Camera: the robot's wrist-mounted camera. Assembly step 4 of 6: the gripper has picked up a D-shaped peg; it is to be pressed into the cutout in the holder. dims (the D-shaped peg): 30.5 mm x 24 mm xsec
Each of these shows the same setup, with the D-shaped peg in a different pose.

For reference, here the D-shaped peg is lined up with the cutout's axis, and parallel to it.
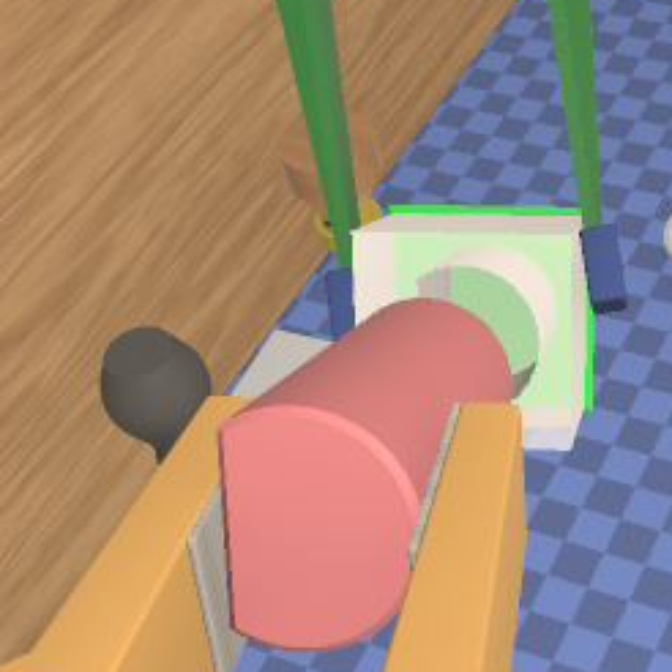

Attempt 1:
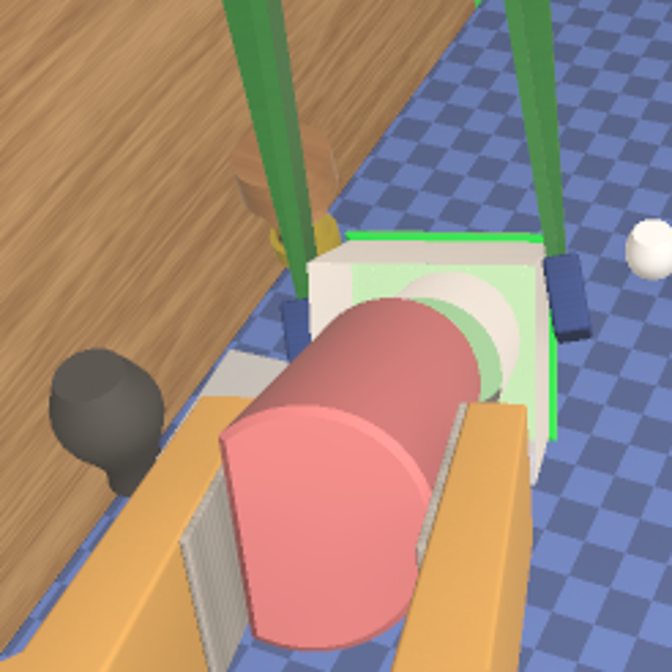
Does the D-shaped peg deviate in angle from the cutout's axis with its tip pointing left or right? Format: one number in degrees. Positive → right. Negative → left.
-3.4

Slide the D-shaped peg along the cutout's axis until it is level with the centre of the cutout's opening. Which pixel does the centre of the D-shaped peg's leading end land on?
(420, 351)

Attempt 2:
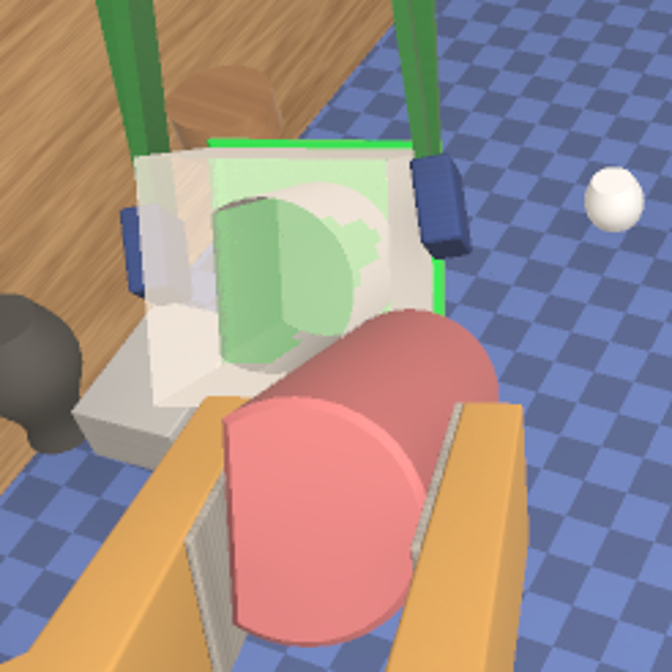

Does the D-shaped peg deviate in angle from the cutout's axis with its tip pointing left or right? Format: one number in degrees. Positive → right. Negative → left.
-2.2

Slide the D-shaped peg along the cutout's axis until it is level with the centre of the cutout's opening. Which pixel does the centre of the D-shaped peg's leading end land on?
(416, 391)

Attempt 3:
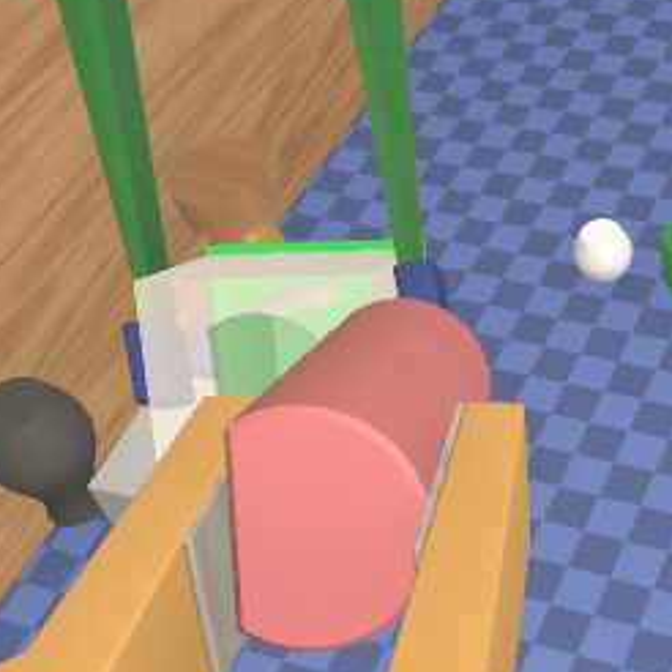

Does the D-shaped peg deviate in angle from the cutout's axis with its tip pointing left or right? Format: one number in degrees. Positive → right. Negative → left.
-3.6

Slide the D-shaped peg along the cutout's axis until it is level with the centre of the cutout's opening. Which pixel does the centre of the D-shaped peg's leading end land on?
(417, 369)

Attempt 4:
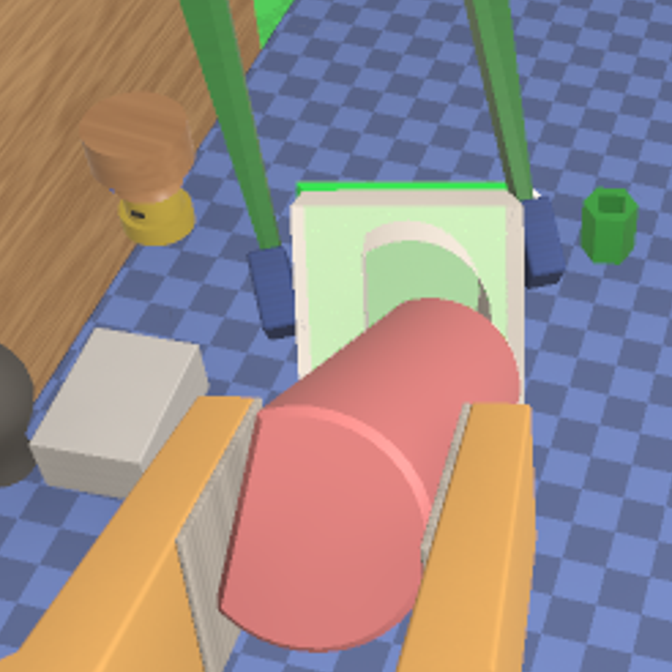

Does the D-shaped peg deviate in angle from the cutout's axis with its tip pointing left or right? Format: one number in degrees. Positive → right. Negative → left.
12.5

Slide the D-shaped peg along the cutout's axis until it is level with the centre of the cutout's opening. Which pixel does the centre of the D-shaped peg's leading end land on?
(429, 350)

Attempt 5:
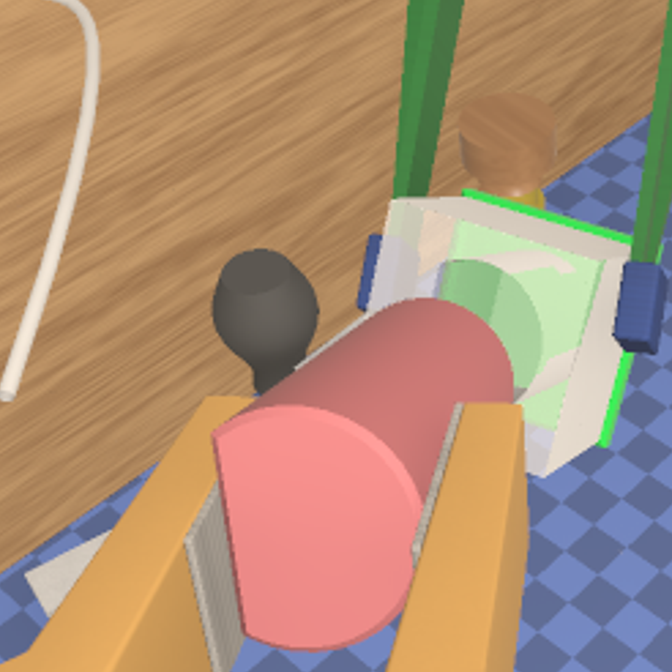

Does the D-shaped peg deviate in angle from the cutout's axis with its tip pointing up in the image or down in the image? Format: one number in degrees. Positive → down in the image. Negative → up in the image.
-7.7

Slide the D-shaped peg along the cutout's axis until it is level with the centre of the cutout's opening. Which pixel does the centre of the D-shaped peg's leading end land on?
(489, 361)
